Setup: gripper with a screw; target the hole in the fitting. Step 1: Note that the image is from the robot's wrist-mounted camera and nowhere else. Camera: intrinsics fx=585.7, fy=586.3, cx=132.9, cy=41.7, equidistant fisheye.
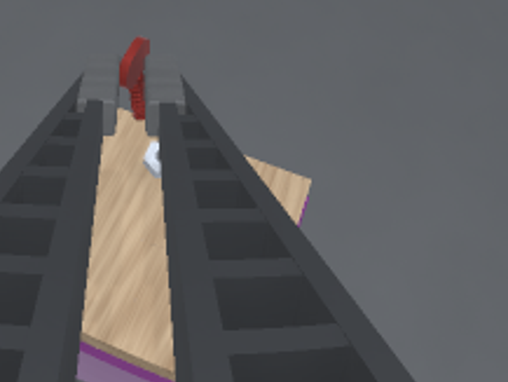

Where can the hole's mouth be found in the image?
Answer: (163, 156)
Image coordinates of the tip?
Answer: (140, 115)
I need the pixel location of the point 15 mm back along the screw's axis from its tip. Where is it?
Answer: (136, 80)
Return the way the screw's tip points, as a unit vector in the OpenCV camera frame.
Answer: [0.07, 0.65, 0.75]
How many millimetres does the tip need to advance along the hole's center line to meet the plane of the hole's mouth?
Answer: 16 mm
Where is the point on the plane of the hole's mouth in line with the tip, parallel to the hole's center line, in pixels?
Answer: (138, 147)
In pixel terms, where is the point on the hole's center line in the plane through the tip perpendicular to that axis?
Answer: (167, 124)
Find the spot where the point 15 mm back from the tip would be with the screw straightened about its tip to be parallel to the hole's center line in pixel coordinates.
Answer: (141, 80)
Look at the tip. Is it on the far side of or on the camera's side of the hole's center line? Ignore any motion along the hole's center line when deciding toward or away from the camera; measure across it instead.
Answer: far side
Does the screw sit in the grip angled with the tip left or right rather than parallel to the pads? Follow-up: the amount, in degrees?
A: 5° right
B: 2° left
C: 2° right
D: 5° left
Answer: A
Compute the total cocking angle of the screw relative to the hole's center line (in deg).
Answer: 5
